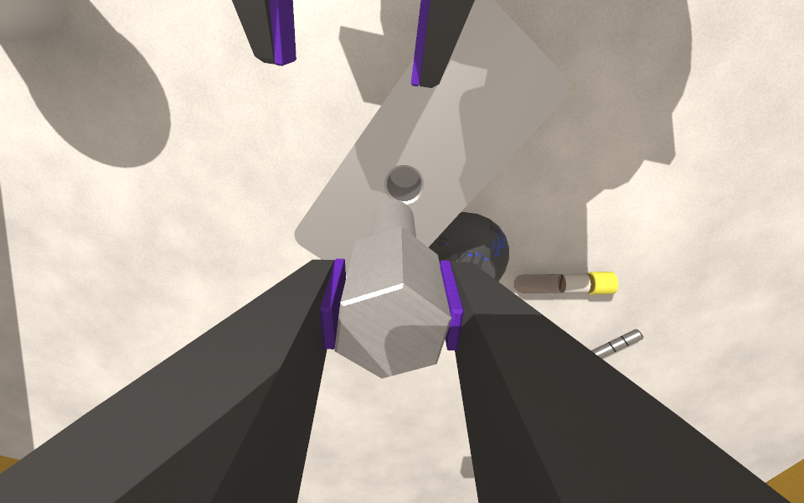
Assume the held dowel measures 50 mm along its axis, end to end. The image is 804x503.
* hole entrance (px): (404, 185)
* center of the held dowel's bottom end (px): (393, 219)
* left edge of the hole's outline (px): (386, 183)
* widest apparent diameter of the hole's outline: 35 px
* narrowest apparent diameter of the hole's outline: 34 px
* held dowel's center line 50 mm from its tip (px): (391, 335)
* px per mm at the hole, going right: 2.7
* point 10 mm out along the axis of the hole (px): (403, 193)
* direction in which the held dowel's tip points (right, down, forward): [-0.02, -0.48, 0.88]
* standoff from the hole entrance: 29 mm
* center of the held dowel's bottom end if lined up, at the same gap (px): (402, 212)
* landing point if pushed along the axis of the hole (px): (397, 190)

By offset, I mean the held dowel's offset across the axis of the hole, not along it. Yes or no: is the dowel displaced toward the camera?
No

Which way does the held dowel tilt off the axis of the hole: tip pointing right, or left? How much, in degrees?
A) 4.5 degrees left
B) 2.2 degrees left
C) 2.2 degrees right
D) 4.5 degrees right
B

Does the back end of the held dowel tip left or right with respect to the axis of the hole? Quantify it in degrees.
right, 2.2 degrees

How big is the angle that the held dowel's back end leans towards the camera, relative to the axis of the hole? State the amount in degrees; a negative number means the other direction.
-0.9
